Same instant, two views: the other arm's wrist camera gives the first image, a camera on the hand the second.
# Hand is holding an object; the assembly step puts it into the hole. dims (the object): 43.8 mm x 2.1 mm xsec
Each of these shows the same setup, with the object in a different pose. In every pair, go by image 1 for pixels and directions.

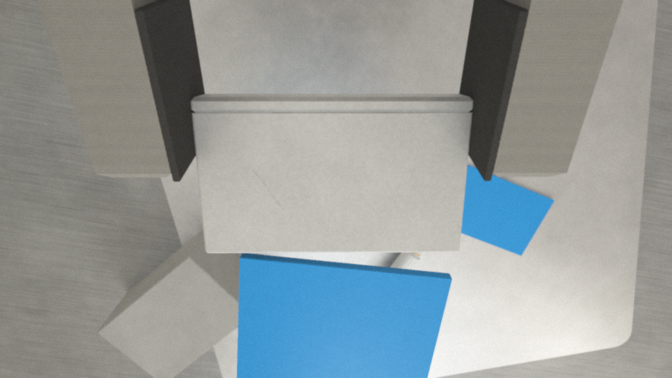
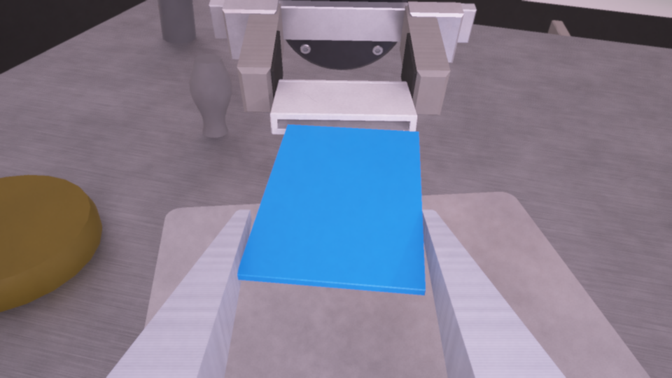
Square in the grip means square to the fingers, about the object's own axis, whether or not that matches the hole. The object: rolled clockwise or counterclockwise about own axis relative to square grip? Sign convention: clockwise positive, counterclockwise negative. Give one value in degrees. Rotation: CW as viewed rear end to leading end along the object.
0
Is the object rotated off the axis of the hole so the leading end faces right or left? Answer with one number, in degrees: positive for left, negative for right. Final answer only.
-6
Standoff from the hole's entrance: 4.4 mm

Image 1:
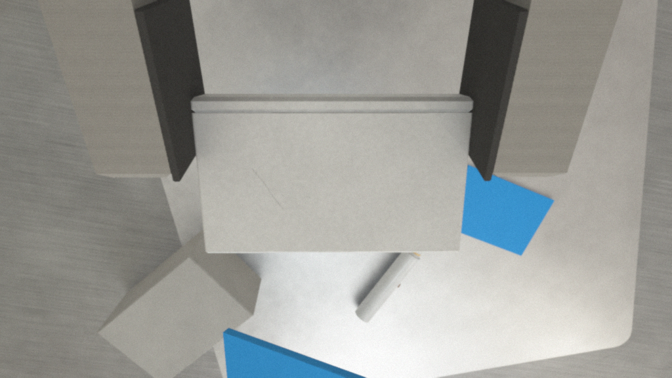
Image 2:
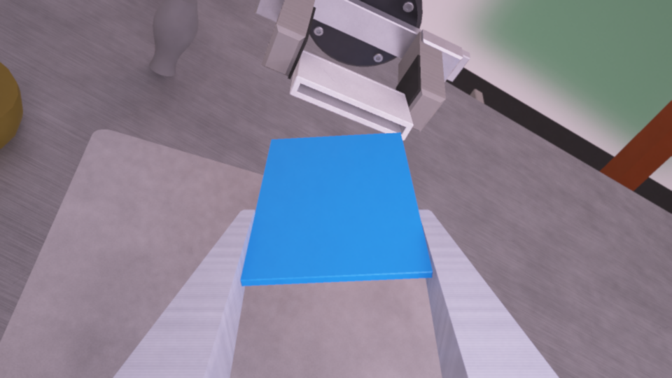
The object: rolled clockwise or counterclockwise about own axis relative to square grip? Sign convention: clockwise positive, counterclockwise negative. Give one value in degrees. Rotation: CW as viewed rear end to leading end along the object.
-4
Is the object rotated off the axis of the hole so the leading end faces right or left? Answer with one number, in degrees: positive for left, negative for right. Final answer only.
0
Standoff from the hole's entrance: 27.4 mm
